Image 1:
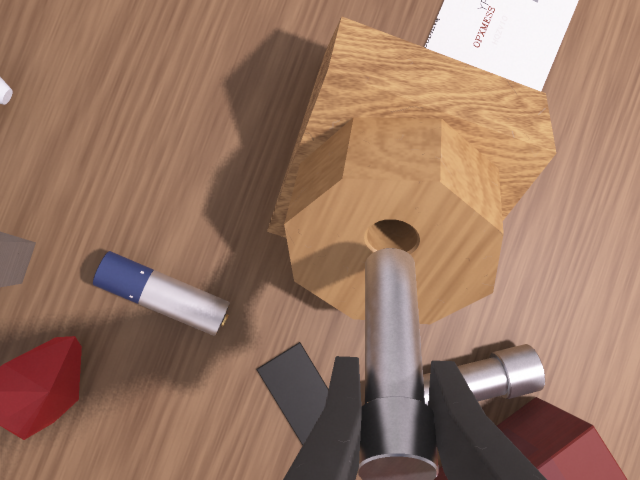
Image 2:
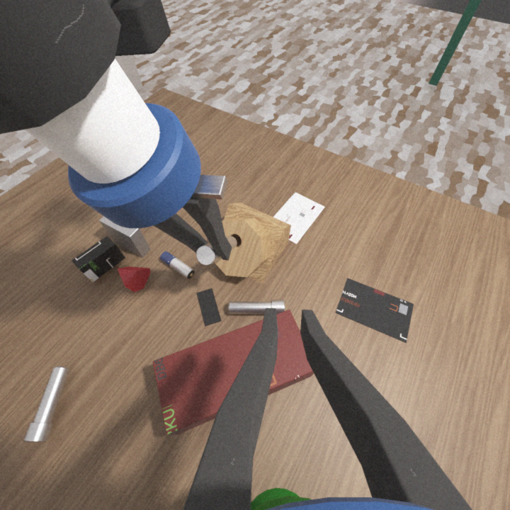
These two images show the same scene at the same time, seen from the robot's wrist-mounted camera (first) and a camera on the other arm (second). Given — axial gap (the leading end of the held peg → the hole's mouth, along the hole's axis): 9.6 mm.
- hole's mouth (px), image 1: x=391, y=239
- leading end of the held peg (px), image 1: x=389, y=261
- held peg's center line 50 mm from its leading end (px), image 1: x=395, y=407
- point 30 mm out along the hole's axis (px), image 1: x=384, y=313
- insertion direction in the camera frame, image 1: [0.14, -0.72, 0.68]
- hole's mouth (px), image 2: x=234, y=241
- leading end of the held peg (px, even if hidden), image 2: x=231, y=242
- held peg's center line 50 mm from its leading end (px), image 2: x=213, y=251
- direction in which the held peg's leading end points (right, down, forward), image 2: [0.29, -0.23, 0.93]
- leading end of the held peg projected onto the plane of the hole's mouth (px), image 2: x=234, y=241
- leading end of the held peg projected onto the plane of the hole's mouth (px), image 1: x=391, y=239
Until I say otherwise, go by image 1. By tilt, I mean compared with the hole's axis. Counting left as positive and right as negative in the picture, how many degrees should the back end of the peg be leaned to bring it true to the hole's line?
6°
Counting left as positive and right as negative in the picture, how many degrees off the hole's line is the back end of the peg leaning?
-6°
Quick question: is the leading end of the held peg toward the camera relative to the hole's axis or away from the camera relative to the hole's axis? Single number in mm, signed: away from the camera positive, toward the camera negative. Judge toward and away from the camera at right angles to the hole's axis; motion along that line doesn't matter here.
0
